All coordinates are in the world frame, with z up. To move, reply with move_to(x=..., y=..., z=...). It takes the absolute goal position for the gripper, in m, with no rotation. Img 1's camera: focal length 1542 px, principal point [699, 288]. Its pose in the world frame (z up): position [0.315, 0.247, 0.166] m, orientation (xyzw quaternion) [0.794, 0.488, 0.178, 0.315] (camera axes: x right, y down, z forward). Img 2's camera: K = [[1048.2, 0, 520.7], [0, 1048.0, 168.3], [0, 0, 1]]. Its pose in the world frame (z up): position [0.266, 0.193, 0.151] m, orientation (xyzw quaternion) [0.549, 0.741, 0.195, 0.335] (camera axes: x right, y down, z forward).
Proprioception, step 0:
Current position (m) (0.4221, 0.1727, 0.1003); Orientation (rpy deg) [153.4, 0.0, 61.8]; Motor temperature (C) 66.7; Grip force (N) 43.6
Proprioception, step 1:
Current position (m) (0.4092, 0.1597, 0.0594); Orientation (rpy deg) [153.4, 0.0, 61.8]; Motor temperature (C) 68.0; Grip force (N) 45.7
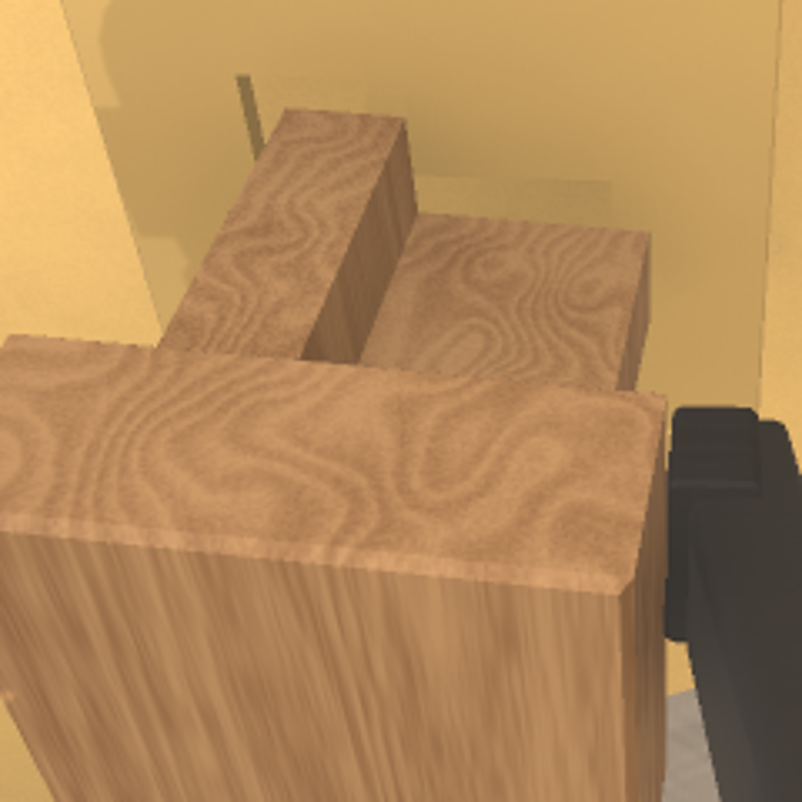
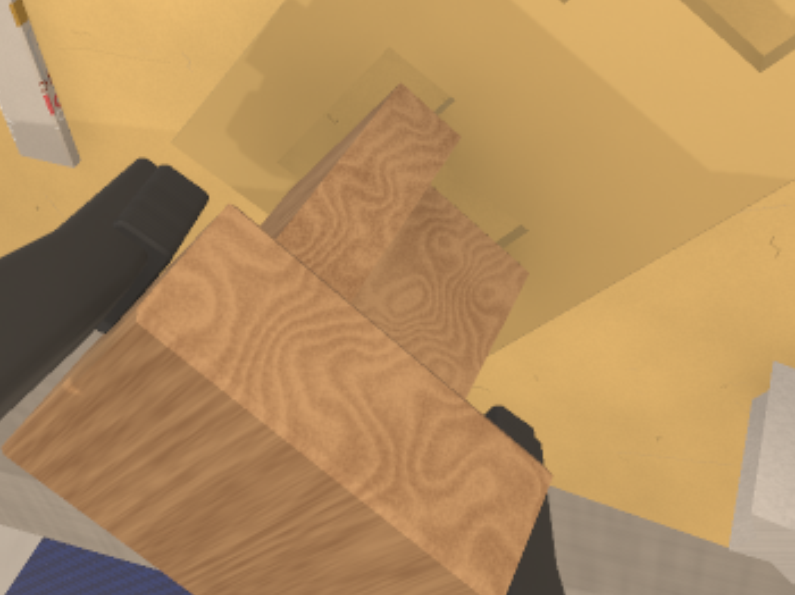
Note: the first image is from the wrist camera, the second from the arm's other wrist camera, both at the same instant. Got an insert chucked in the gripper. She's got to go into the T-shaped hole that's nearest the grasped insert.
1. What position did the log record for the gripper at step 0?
(0.4221, 0.1727, 0.1003)
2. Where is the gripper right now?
(0.4092, 0.1597, 0.0594)
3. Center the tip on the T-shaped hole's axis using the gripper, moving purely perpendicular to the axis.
move_to(x=0.4040, y=0.1567, z=0.0594)
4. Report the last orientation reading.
[153.4, 0.0, 61.8]
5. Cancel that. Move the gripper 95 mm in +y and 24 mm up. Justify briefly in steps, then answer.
Now at (0.4092, 0.1597, 0.0594)
Move by (0.0000, 0.0950, 0.0240)
x: 0.4092 + 0.0000 = 0.4092
y: 0.1597 + 0.0950 = 0.2547
z: 0.0594 + 0.0240 = 0.0834
Final answer: move_to(x=0.4092, y=0.2547, z=0.0834)
